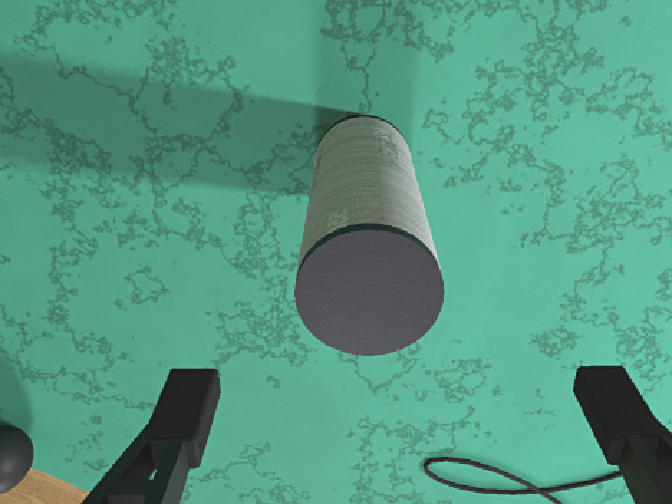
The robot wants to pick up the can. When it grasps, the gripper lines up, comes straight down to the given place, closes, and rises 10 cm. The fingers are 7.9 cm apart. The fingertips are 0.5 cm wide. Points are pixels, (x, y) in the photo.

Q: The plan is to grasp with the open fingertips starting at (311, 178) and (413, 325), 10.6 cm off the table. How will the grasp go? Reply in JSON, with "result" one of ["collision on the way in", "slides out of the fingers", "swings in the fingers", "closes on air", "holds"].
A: {"result": "holds"}
